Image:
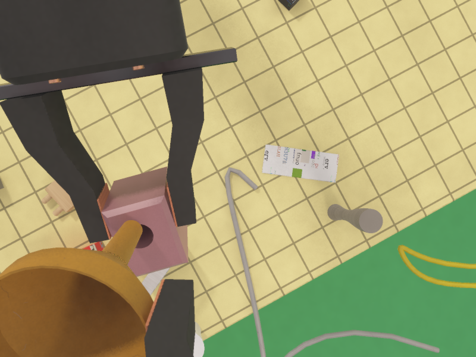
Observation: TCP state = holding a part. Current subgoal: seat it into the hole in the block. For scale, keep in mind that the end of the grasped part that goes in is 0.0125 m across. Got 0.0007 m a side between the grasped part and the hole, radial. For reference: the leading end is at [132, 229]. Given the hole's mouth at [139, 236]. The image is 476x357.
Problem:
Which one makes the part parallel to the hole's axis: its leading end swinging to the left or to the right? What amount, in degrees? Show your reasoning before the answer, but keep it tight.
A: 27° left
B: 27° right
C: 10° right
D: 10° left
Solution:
Leading end at [132, 229]
50 mm back along its center line: [92, 293]
If it were straight, that would be at [116, 298]
The difference has a component of 24.6 px to the left
At about 2.85 px/mm, that's 24.6 / 2.85 = 8.6 mm
Its back end leans asin(8.6 / 50) = 10° that way, so its leading end points to the right
=> D
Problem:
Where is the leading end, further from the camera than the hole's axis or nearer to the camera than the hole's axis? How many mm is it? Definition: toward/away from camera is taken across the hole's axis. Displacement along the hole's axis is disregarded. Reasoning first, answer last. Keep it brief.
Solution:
Leading end at [132, 229], hole at [139, 236]
Gap along the axis ≈ 1.0 mm
Pushed straight in, it lands at [132, 228]
Its miss has a component of 7.1 px nearer to the camera
Scale that way ≈ 1.78 px/mm
Offset = 7.1 / 1.78 = 4.0 mm
=> nearer, 4.0 mm
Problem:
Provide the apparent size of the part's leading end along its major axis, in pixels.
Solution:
21 px
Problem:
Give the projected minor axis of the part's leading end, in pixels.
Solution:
18 px
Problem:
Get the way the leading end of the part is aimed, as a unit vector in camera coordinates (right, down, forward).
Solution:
[0.03, -0.35, 0.94]
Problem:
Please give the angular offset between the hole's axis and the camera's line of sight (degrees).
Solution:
32°
